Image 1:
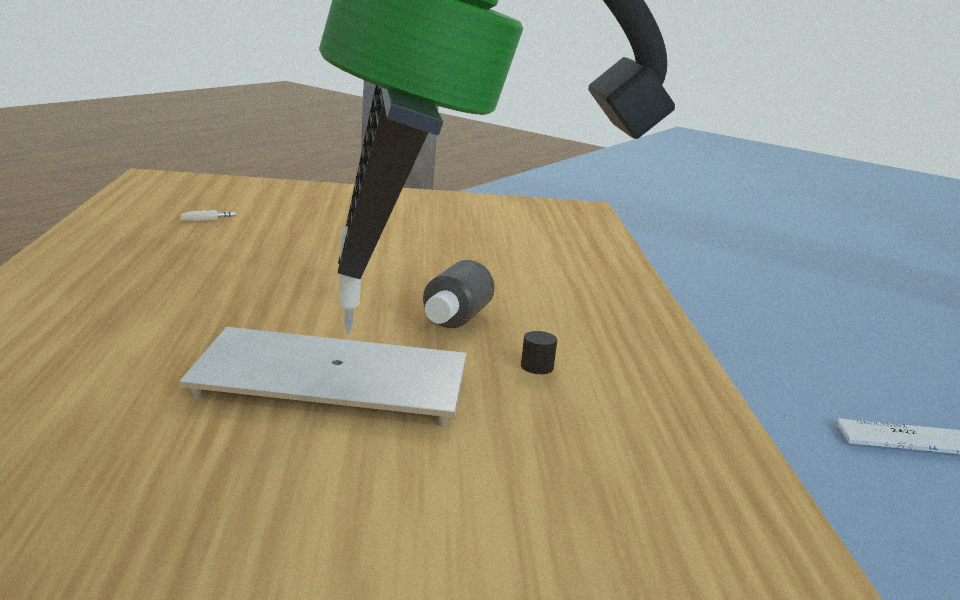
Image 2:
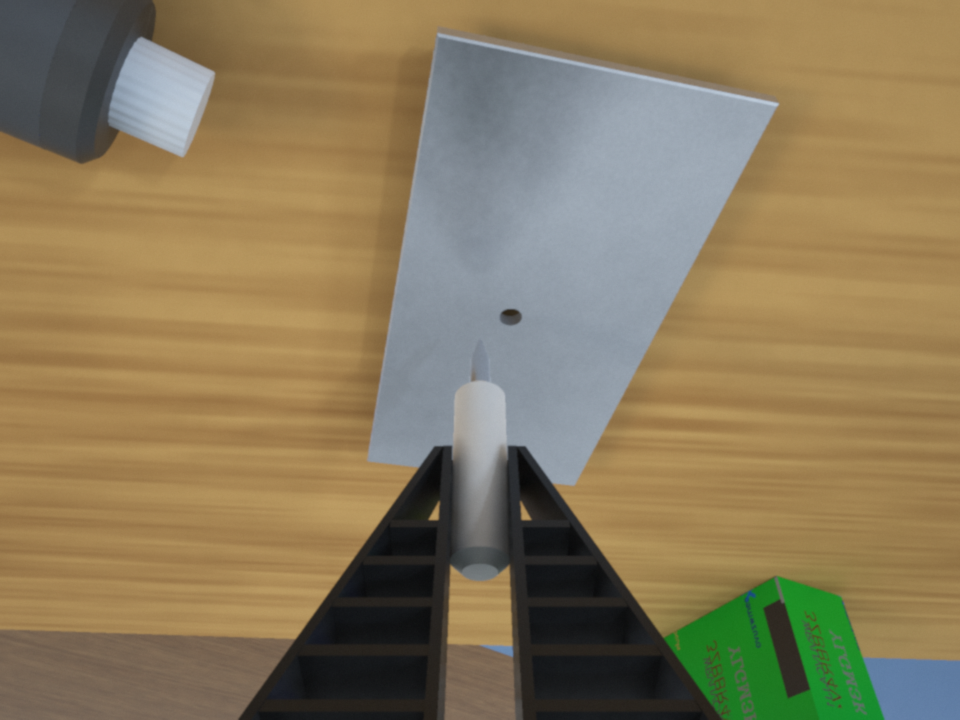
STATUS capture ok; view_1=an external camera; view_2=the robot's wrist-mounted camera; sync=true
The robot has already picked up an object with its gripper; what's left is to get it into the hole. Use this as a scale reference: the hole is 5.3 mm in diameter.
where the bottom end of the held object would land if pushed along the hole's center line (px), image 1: (347, 356)
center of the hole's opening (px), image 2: (510, 317)

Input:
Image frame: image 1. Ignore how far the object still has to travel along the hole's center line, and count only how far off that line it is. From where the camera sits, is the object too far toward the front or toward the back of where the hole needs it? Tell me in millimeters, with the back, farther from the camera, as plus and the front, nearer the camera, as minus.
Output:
+7.0 mm

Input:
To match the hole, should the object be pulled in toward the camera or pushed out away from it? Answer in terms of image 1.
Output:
Pulled in
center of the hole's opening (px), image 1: (337, 362)

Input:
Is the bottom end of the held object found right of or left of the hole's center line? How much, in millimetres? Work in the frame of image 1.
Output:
4.7 mm right
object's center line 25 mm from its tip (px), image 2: (480, 432)
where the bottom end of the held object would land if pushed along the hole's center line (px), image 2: (480, 301)
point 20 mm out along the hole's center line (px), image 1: (338, 324)
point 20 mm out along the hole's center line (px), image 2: (513, 382)
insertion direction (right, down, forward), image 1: [-0.09, 0.93, 0.37]
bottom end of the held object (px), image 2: (480, 339)
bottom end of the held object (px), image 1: (348, 334)

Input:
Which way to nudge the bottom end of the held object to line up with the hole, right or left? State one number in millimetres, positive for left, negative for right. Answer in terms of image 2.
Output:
-6.9

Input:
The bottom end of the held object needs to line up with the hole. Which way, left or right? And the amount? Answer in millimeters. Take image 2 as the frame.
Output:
6.9 mm right

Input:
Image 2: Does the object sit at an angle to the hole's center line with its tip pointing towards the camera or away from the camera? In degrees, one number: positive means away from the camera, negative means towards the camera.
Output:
0
